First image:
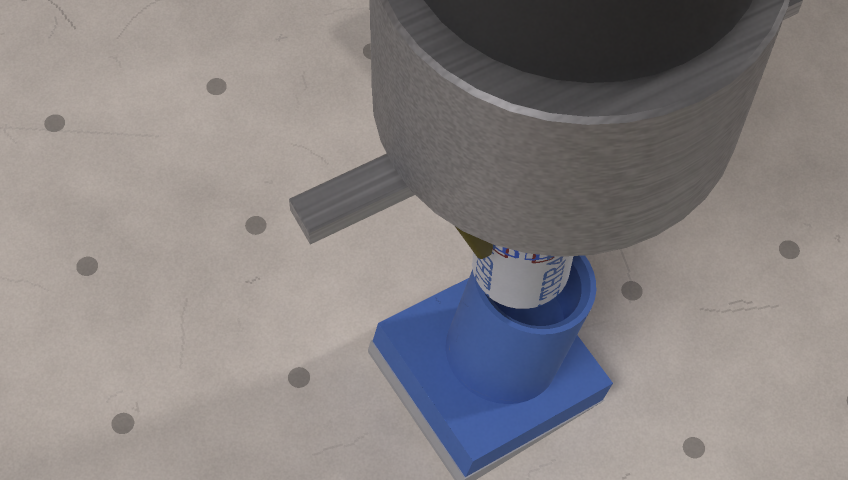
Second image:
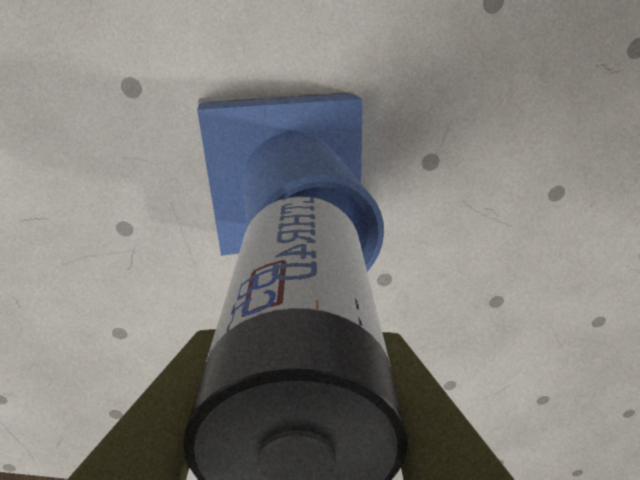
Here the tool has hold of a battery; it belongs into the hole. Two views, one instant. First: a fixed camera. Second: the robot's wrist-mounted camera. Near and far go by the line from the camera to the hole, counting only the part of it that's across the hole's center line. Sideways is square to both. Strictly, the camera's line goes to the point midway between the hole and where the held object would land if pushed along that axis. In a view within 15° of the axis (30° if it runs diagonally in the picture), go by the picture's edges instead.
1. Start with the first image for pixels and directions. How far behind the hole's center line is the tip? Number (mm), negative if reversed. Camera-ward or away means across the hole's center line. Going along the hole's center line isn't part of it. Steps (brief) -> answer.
The first image: tip at (521, 264), hole at (535, 279)
The second image: tip at (301, 250), hole at (318, 241)
Let g be the gap along the axis, d the offset away from the first image's camera, and s the offset to the right in the first image
s ≈ -5.1 mm
In the first image it looks 1.8 mm out along the axis: 0.55 g + 0.84 d + 0.01 s = 1.8
In the second image it looks 0.4 mm out along the axis: 0.5 g - 0.23 d + 0.84 s = 0.4
Solving: g = 8.0 mm, d = -3.0 mm
Final answer: -3.0
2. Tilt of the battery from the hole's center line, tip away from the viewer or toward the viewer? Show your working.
If it were straight, the battery would be seen about 34° from end-on
It's seen about 27° from end-on
Its tail end leans 34 - 27 = 7° toward the viewer, so its tip points away from the viewer
Final answer: away
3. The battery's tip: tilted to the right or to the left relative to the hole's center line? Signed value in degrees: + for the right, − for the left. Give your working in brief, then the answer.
Tip at (521, 264)
10 mm back along its center line: (523, 247)
If it were straight, that would be at (529, 245)
The difference has a component of 4.3 px to the left
At about 3.86 px/mm, that's 4.3 / 3.86 = 1.1 mm
Its tail end leans asin(1.1 / 10) = 6° that way, so its tip points to the right
Final answer: 6
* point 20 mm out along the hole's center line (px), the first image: (553, 240)
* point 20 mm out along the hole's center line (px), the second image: (337, 286)
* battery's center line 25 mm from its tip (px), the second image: (300, 320)
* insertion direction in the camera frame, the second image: [-0.20, -0.46, 0.87]
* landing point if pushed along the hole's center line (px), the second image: (296, 234)
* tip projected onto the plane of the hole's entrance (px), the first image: (514, 279)
